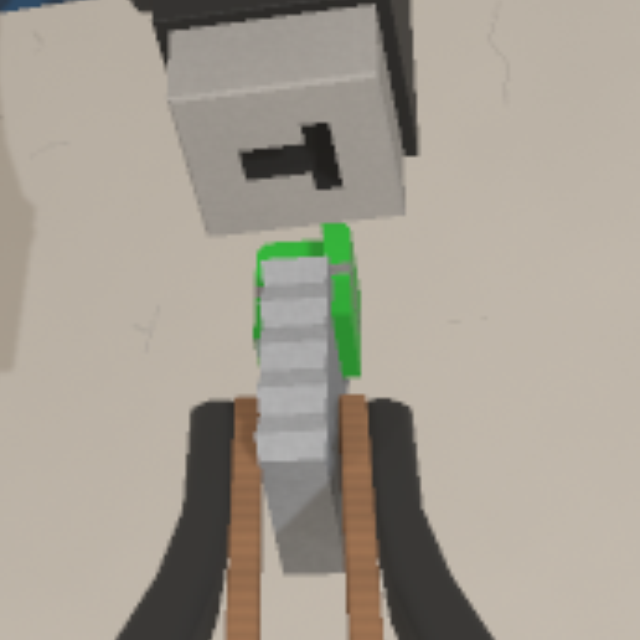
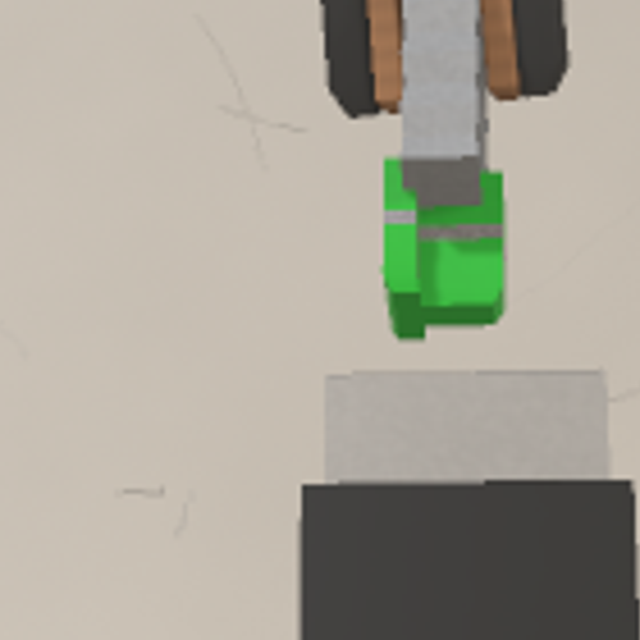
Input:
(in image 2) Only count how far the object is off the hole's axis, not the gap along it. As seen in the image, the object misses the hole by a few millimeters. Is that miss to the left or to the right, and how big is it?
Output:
To the left, 1 mm
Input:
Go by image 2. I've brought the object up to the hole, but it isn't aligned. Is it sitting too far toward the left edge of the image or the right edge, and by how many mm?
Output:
The left edge, 1 mm
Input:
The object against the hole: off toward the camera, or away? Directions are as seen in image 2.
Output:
away
